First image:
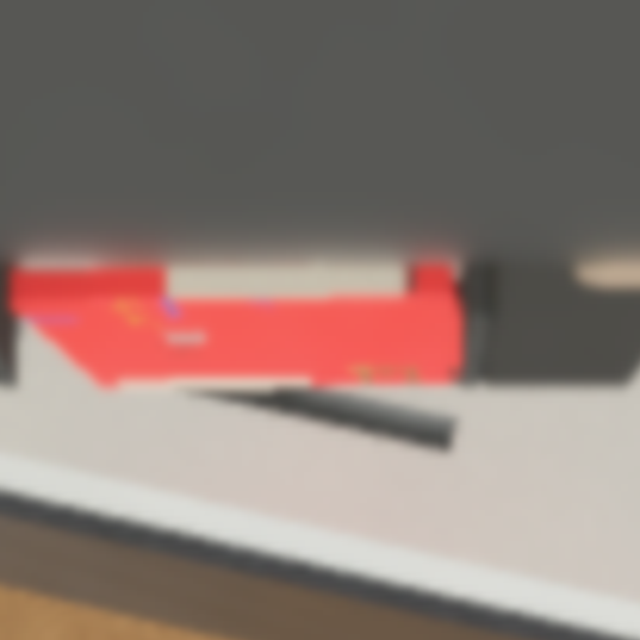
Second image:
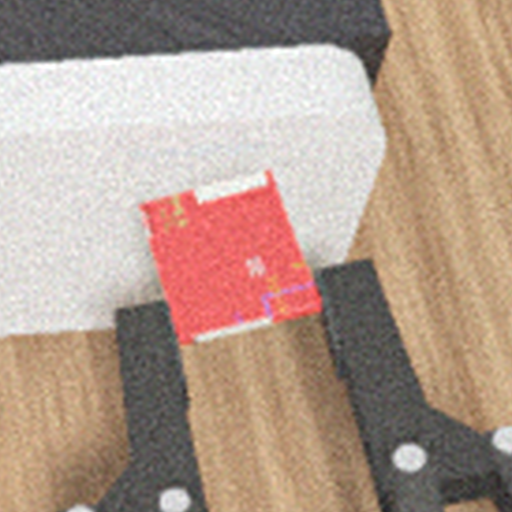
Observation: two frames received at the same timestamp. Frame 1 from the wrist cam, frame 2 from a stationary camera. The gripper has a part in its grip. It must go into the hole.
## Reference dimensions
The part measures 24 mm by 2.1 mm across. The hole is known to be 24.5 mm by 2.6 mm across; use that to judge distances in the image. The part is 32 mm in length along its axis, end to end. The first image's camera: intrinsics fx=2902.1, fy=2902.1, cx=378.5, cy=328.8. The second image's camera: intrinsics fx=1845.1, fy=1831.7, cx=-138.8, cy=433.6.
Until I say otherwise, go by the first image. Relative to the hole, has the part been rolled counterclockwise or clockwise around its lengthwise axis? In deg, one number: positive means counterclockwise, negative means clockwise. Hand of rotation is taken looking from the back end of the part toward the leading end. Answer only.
+13

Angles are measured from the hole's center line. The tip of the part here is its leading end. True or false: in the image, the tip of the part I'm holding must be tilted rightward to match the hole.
False

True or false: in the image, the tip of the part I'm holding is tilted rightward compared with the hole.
True

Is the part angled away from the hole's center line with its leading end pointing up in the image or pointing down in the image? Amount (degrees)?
Up, 4°

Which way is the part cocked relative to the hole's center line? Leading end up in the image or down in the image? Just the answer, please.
Up
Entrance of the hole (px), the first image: (278, 394)
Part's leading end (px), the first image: (287, 370)
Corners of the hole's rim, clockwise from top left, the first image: (107, 335), (459, 417), (450, 454), (97, 372)
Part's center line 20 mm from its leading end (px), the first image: (254, 319)
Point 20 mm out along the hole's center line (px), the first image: (267, 328)
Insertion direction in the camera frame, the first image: [0.00, 0.22, 0.97]
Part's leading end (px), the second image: (204, 189)
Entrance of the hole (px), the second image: (200, 151)
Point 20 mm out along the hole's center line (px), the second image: (221, 237)
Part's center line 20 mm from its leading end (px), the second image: (232, 272)
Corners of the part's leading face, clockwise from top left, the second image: (138, 203), (270, 168), (271, 175), (139, 210)
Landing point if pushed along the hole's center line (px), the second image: (195, 151)
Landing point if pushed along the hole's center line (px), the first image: (291, 399)

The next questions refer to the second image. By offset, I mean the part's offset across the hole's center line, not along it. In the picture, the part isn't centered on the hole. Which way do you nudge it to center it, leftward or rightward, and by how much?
Rightward, 0.9 mm

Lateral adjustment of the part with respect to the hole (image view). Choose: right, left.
Right
